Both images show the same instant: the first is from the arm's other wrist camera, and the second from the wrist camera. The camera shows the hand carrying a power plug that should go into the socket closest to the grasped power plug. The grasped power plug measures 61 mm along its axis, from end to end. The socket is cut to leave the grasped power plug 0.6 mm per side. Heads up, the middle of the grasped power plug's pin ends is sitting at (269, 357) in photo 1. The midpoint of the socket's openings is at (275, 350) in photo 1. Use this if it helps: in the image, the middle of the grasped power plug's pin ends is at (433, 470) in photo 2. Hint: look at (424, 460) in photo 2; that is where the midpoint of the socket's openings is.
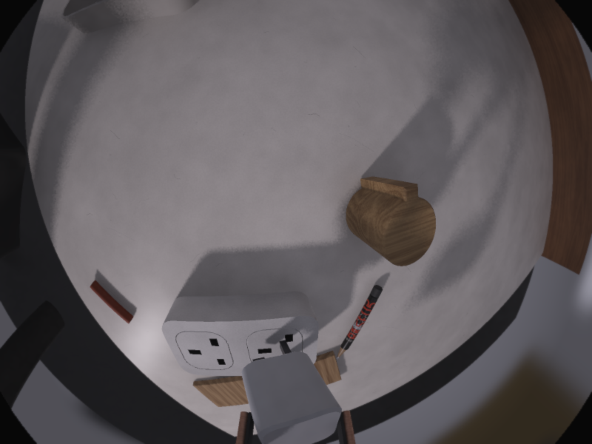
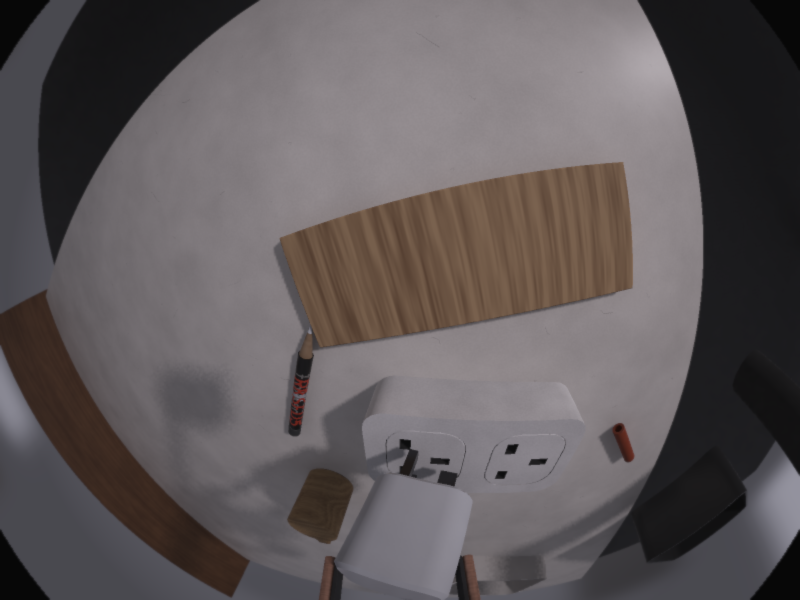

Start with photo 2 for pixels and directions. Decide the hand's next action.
Swing the power plug's rear end 10° to the right and 3° toward the viewer, pivoting on its tip. Shift the power plug 0.005 m to the left. Then guide it straight in.
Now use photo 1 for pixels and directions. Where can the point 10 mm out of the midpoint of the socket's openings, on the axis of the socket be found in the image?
(277, 360)
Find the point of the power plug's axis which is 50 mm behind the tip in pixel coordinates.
(295, 419)
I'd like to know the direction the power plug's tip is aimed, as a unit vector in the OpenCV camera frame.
[-0.34, -0.20, 0.92]
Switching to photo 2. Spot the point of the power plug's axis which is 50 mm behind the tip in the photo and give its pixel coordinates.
(398, 566)
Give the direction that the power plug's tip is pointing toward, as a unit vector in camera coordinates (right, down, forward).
[0.32, -0.40, 0.86]
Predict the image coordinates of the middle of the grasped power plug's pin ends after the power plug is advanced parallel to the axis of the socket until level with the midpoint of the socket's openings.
(434, 460)
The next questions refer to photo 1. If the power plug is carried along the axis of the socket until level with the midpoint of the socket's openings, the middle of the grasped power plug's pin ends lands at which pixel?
(268, 350)
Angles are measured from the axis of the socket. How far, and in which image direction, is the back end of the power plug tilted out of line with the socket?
10° to the right
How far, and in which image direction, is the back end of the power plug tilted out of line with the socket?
10° to the right
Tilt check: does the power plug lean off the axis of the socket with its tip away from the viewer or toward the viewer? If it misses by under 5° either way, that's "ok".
ok
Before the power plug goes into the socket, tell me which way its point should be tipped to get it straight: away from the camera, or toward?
Toward
